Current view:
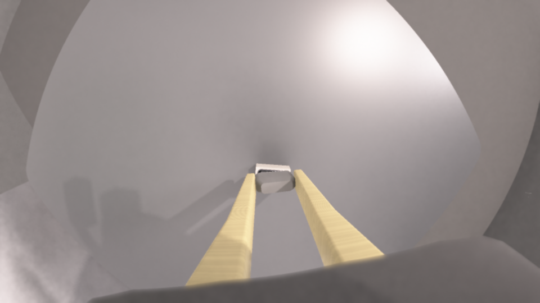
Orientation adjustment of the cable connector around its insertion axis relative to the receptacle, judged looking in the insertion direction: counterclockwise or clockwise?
clockwise
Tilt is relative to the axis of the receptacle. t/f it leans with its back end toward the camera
true
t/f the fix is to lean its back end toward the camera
false
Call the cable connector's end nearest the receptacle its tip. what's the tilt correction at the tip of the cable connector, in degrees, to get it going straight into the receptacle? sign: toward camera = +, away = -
+3°
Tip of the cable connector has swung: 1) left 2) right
1
